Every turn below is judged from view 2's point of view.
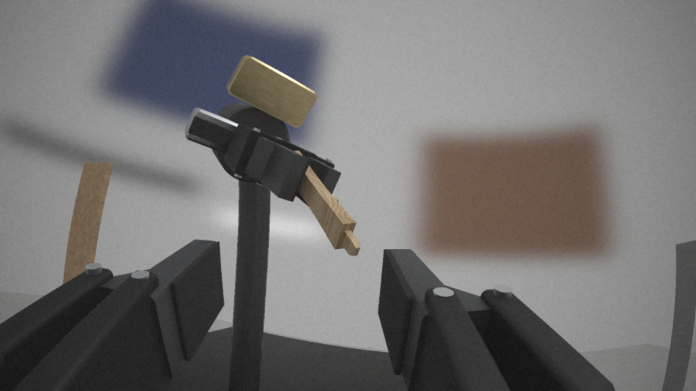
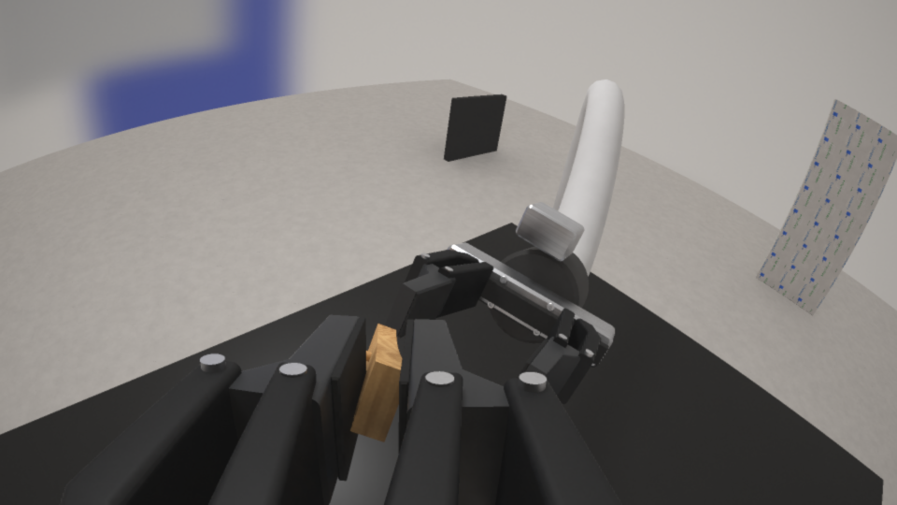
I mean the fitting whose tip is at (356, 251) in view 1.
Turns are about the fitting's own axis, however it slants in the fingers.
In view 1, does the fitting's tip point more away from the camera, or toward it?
toward
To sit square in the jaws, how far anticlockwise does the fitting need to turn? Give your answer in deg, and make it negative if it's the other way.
18
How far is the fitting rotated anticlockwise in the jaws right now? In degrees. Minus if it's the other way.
-18
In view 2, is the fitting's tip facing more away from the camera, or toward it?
away
